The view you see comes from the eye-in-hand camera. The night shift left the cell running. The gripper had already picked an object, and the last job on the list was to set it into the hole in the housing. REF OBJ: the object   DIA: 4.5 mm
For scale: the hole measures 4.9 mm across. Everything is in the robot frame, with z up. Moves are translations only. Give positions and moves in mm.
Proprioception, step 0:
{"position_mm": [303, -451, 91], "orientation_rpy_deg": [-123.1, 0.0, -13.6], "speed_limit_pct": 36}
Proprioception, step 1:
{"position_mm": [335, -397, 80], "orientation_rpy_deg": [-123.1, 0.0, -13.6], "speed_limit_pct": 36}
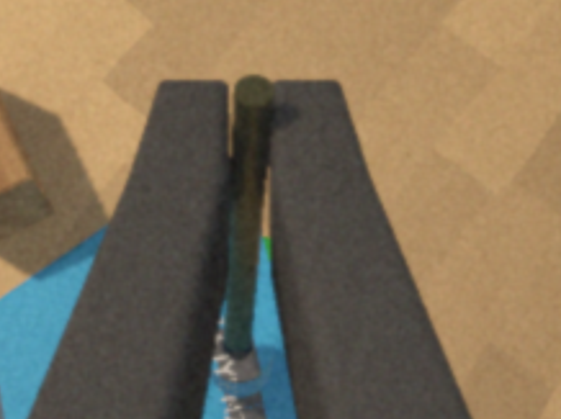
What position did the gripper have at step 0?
[303, -451, 91]

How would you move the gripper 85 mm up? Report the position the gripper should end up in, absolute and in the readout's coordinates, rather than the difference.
[335, -397, 165]
